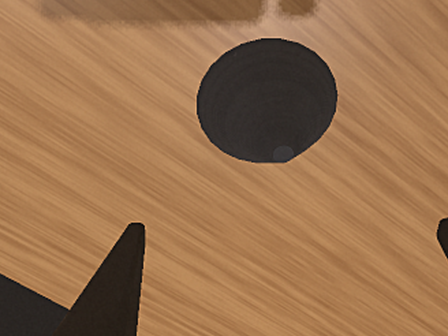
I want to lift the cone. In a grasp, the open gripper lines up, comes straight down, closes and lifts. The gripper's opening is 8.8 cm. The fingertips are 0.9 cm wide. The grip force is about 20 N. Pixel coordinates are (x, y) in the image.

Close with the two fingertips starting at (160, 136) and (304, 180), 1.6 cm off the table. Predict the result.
A finger catches its edge, and pushes it aside.
